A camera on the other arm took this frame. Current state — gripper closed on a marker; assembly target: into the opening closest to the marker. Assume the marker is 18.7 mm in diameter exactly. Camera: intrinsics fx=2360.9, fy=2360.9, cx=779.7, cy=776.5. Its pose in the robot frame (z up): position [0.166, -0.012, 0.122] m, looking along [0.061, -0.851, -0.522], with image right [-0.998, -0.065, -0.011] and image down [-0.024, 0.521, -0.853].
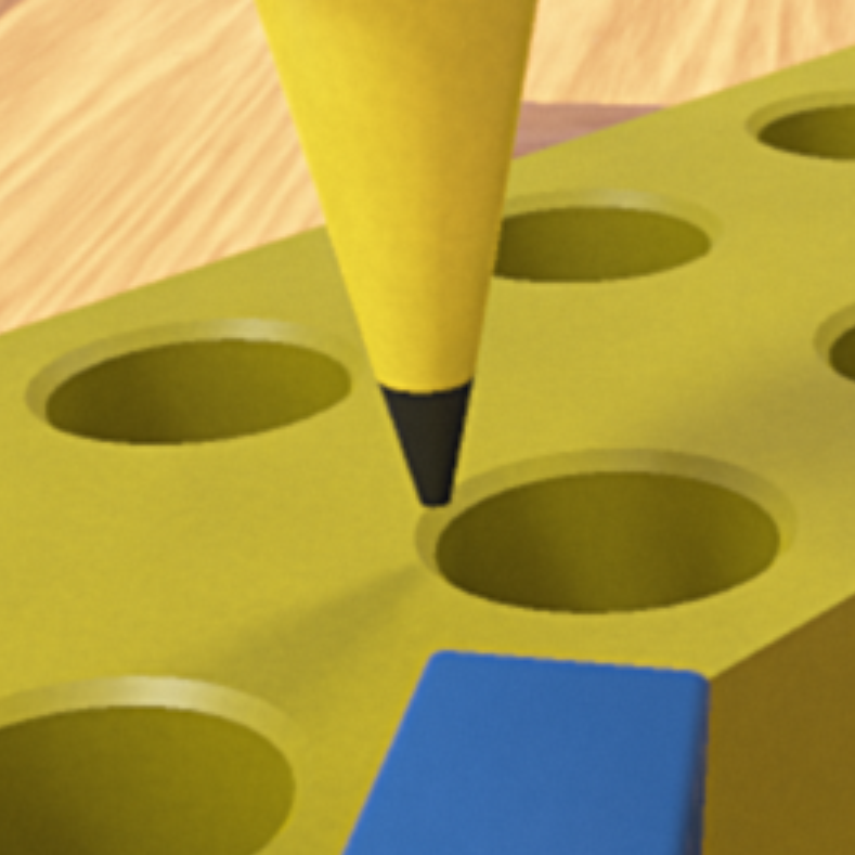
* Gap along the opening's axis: 3.3 mm
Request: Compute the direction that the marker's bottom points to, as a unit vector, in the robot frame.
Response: [0.02, 0.01, -1.00]
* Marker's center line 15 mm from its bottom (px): (417, 252)
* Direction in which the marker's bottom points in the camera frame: [-0.01, 0.86, 0.51]
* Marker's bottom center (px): (435, 501)
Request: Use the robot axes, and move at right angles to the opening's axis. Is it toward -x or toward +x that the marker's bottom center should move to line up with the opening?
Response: -x
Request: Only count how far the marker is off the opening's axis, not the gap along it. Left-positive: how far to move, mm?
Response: -10.0 mm
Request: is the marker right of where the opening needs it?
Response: no
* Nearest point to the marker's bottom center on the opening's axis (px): (604, 474)
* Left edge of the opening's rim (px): (433, 536)
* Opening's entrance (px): (607, 525)
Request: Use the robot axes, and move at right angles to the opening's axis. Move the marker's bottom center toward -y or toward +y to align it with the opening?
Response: -y
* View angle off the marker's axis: 66°
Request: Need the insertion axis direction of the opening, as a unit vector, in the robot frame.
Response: [0.00, 0.00, -1.00]
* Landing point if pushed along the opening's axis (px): (440, 552)
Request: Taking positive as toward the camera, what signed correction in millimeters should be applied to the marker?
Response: -2.3 mm
